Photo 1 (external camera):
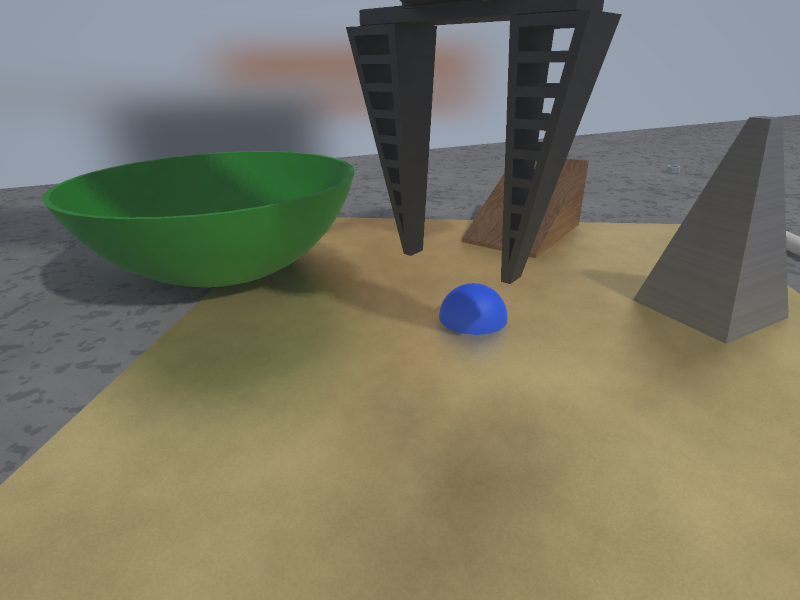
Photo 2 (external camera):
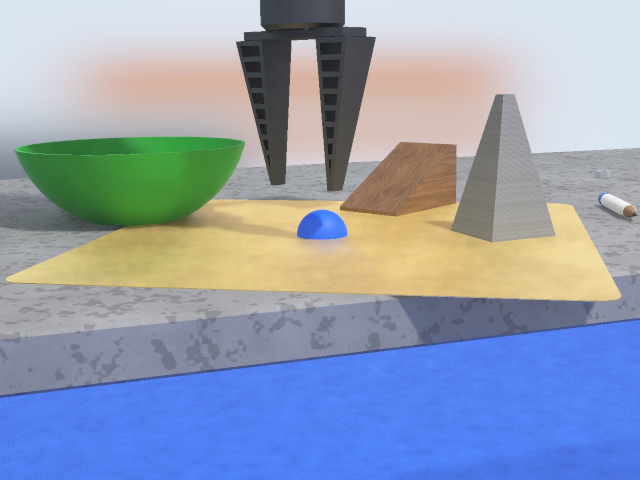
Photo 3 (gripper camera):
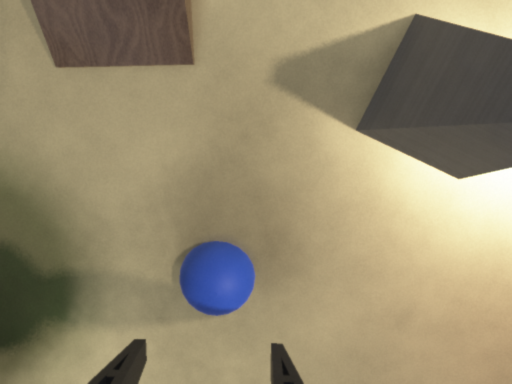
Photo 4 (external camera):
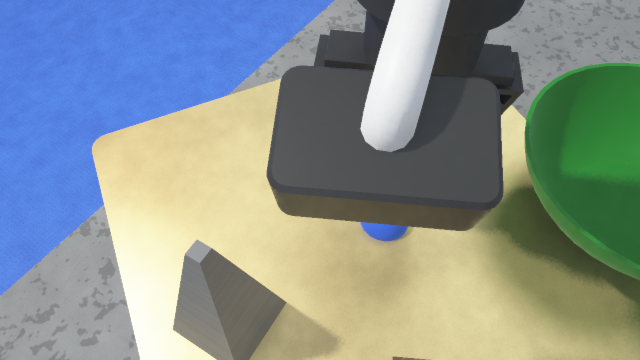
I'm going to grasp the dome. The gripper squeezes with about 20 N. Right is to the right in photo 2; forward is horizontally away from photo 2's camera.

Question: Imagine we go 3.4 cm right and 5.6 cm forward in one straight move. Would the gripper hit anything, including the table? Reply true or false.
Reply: false
